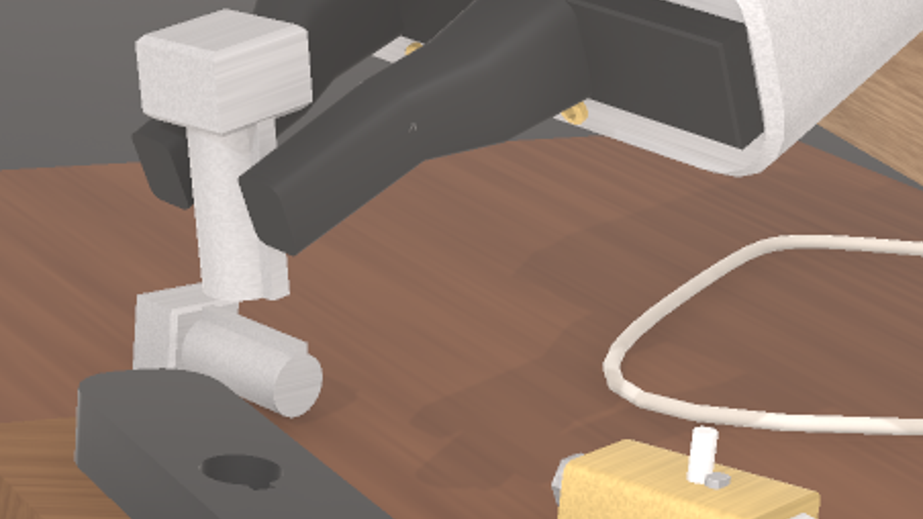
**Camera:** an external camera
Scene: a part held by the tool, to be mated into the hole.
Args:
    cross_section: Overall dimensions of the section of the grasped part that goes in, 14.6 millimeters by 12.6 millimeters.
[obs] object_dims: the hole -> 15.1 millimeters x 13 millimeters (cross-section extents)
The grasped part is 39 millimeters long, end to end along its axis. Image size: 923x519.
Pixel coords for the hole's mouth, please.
[241, 469]

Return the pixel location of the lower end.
[244, 285]

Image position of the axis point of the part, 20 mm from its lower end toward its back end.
[232, 158]

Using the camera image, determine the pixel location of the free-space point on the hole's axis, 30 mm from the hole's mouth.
[254, 283]

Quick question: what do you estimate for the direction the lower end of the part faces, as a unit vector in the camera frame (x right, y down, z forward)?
[0.08, 0.90, 0.43]

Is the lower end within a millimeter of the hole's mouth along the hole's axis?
no

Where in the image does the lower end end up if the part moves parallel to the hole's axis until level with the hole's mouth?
[231, 472]

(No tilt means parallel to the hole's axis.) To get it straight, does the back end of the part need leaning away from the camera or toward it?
Away from the camera

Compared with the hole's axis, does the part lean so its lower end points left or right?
right

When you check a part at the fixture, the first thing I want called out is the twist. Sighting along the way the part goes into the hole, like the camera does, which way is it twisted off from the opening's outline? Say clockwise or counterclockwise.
counterclockwise

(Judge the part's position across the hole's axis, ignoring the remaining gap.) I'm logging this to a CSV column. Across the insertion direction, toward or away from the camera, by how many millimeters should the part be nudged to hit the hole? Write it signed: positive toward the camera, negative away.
-2

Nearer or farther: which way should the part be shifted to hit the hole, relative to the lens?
Farther

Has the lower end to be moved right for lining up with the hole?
yes
